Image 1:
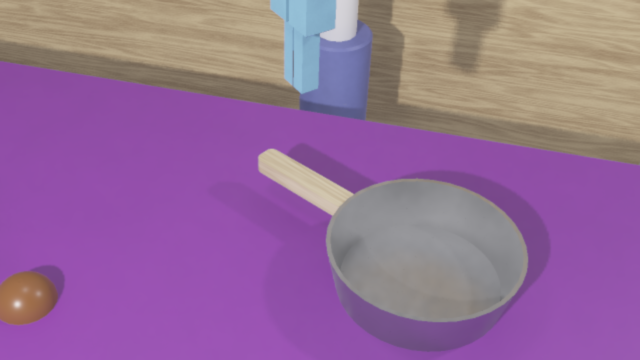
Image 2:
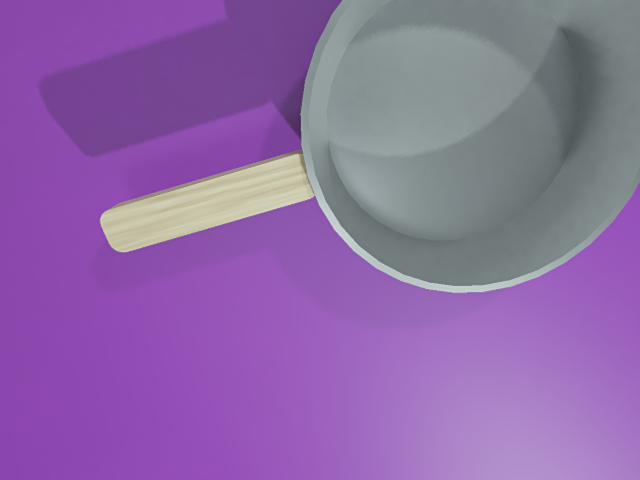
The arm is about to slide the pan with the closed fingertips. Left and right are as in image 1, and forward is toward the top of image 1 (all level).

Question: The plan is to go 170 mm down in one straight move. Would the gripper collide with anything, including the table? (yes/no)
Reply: no
